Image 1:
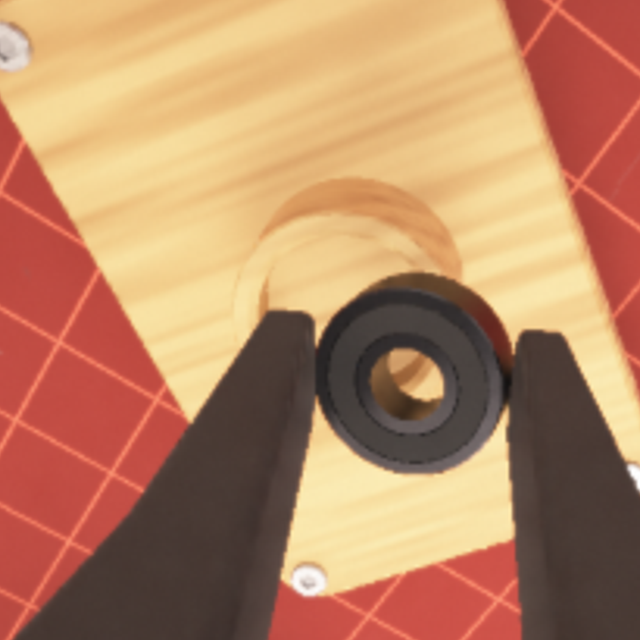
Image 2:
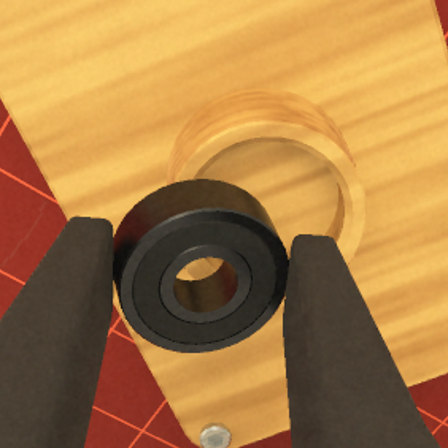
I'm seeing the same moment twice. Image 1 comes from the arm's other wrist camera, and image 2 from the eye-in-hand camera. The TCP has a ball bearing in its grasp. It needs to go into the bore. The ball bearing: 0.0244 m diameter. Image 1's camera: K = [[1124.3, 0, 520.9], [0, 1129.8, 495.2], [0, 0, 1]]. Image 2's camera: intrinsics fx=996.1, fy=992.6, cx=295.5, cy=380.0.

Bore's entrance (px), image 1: [345, 325]
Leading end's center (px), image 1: [423, 365]
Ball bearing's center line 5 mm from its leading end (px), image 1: [413, 377]
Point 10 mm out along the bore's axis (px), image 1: [335, 355]
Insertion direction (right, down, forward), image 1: [0.00, -0.52, 0.85]
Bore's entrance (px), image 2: [267, 219]
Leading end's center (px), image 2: [194, 254]
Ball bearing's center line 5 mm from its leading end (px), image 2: [201, 273]
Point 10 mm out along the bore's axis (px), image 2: [273, 247]
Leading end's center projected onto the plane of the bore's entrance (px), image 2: [193, 219]
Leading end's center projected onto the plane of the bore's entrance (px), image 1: [429, 328]
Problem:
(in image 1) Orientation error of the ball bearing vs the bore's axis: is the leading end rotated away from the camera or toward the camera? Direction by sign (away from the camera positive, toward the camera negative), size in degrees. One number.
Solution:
+4
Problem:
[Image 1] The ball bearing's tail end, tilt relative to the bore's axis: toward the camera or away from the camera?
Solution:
Toward
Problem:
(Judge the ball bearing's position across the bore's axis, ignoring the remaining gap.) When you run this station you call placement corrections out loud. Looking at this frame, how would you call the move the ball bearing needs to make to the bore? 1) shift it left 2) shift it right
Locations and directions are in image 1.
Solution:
1
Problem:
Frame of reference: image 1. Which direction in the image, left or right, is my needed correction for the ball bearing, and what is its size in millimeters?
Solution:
Left, 11.3 mm
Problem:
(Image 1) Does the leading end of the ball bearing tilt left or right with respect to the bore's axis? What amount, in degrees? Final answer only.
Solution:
Right, 11°
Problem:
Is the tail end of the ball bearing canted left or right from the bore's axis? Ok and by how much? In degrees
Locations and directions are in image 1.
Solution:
Left, 11°
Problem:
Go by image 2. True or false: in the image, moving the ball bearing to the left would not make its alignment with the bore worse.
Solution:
False
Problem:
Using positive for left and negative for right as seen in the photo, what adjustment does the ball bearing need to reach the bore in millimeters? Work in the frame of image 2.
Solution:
-11.6 mm
